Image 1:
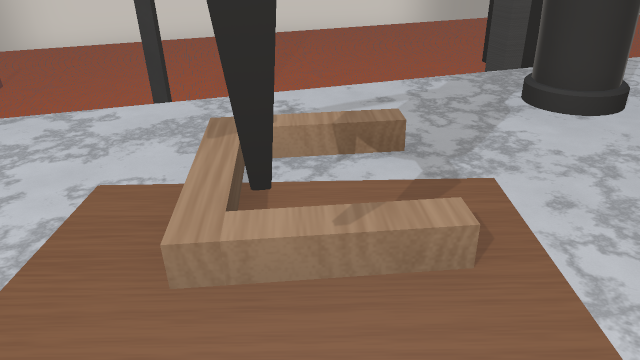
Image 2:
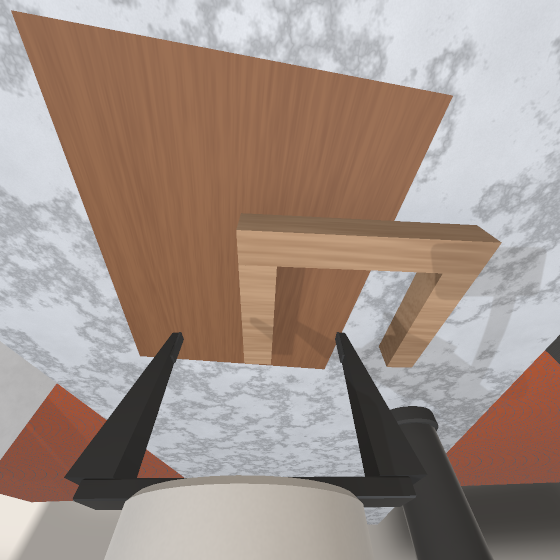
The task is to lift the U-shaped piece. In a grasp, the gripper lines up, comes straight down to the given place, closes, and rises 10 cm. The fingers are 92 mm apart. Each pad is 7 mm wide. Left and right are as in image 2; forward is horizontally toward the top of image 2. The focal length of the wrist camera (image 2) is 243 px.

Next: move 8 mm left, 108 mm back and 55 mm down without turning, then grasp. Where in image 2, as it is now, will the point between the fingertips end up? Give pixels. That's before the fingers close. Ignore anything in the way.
(260, 358)

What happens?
The fingers miss it, and close on air.
